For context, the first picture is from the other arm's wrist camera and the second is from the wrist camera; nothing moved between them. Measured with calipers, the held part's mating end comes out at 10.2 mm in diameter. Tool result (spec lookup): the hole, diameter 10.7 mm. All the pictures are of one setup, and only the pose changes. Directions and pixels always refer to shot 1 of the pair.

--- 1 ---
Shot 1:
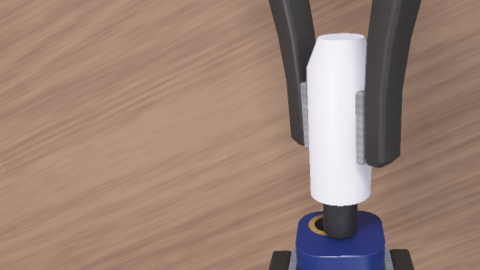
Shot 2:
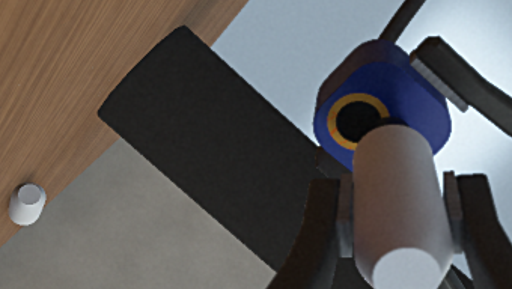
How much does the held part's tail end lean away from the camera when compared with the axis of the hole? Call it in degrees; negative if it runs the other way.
-1

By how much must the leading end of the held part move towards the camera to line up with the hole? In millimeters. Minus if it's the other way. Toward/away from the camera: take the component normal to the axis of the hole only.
-7.0
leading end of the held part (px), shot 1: [340, 233]
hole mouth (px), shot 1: [331, 223]
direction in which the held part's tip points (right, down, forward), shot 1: [0.03, 0.86, 0.51]

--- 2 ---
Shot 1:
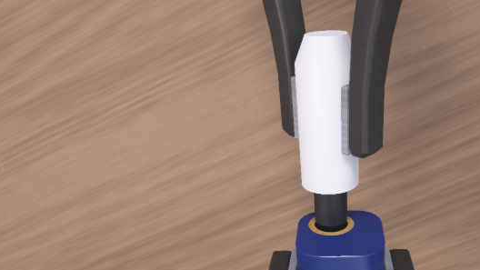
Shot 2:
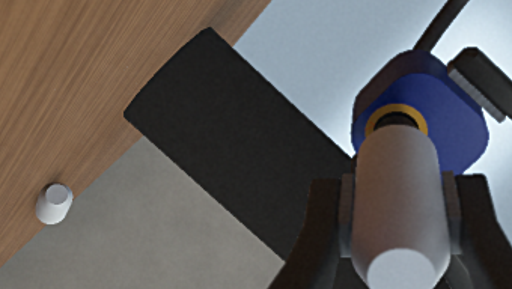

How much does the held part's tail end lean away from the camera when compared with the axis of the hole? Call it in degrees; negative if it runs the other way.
0

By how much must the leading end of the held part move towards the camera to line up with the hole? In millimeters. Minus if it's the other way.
0.0
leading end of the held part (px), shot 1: [331, 222]
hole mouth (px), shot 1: [331, 223]
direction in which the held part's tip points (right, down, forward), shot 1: [0.05, 0.87, 0.50]

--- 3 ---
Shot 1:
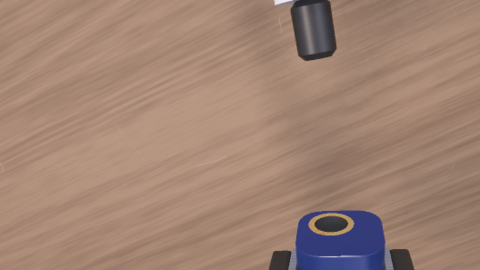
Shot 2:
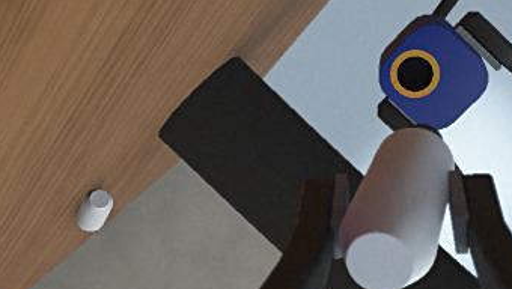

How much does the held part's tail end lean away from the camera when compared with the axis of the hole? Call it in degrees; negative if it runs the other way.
6

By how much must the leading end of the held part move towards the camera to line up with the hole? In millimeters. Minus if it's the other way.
-2.0
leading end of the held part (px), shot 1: [318, 58]
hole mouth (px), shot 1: [331, 223]
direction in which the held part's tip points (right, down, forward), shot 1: [0.18, 0.90, 0.39]
